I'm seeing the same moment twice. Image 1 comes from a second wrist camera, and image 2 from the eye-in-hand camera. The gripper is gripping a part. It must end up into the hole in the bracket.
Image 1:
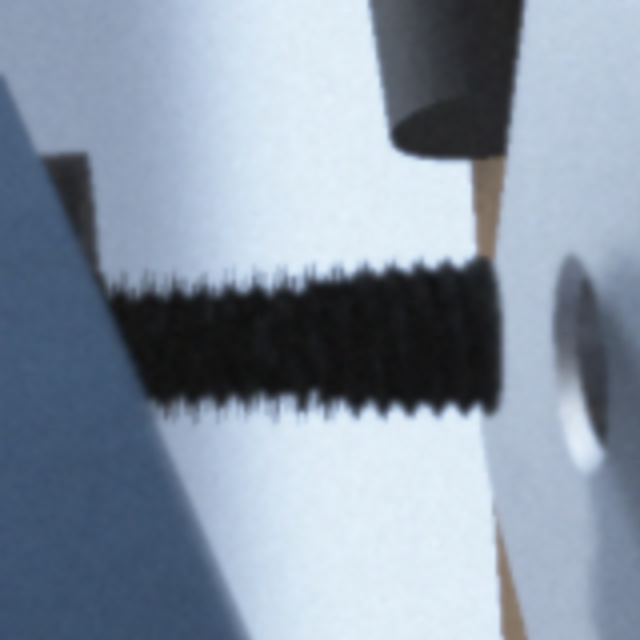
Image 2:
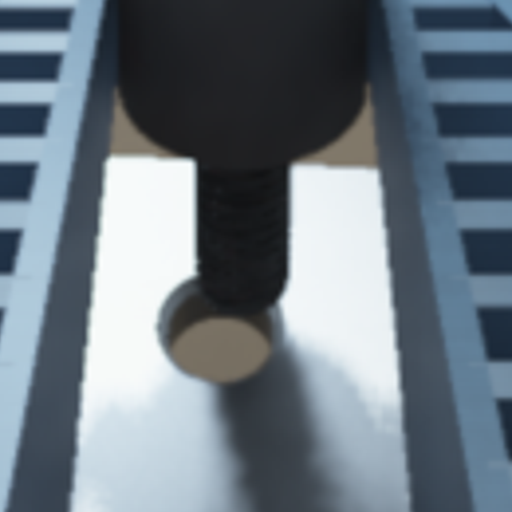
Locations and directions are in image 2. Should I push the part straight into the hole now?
No. Swing the part's back end 3.5 degrees towards the camera, pivoting on its tip. Move the part 2.3 mm left and 0.6 mm towards the camera. Then slide it straight in.
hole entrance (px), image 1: (579, 363)
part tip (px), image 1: (492, 335)
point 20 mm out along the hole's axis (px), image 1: (244, 391)
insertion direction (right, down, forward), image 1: [1.00, -0.08, -0.02]
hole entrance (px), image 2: (220, 323)
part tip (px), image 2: (242, 278)
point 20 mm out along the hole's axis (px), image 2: (219, 168)
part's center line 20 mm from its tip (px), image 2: (243, 110)
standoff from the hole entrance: 5.2 mm
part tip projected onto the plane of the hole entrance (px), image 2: (242, 317)
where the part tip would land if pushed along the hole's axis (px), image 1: (580, 328)

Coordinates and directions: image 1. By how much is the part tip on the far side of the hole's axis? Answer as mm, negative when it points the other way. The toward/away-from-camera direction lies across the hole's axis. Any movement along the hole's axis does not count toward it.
-1.1

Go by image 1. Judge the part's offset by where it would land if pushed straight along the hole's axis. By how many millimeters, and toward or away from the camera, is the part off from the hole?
1.1 mm toward the camera.
